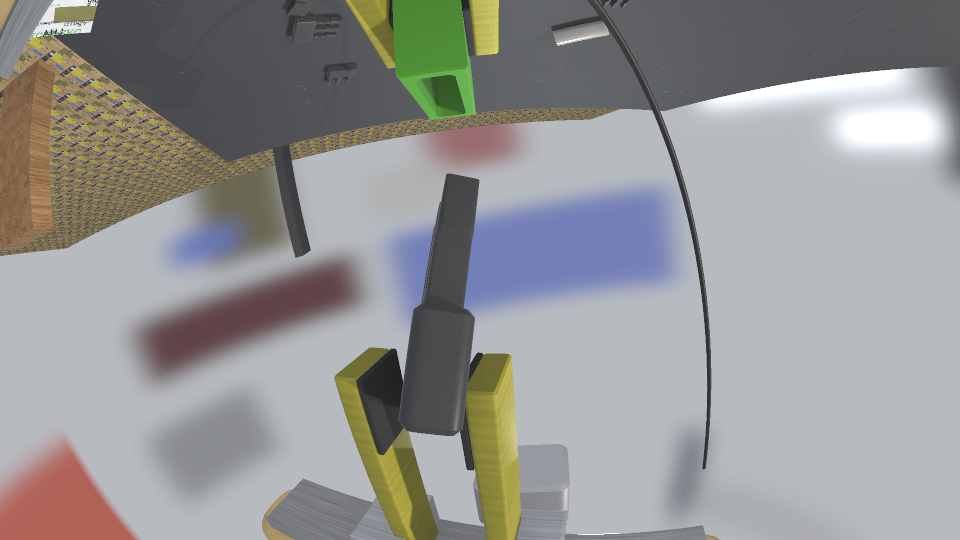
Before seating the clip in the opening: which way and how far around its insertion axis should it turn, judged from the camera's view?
counterclockwise 14°

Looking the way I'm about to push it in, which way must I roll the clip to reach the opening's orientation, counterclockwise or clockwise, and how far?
Counterclockwise, 14°.

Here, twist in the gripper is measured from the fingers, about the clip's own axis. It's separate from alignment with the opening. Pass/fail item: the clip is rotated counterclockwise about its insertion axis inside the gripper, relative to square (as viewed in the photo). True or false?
False

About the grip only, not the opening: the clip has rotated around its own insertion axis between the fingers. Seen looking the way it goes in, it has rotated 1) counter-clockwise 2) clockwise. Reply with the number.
2

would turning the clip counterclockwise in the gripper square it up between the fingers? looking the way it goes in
yes

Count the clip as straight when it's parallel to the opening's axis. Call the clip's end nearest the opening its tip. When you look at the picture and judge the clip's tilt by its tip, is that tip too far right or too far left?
The tip is too far right.

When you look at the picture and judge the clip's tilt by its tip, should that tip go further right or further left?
The tip should go further left.

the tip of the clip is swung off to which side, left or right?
right

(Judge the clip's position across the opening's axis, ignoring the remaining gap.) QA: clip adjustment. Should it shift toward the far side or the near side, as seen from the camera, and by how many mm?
Far side, 3 mm

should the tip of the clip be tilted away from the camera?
no
